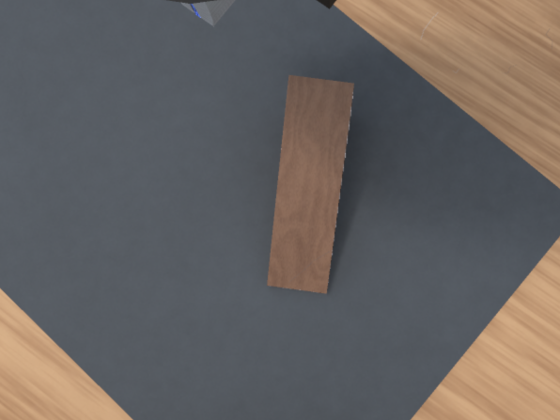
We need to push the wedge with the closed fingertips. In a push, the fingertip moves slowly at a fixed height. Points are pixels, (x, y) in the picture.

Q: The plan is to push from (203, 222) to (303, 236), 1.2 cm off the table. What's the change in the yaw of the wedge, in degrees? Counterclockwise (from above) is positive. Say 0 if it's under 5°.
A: 27

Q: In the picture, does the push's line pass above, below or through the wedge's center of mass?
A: Below it

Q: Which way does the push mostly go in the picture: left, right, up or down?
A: right
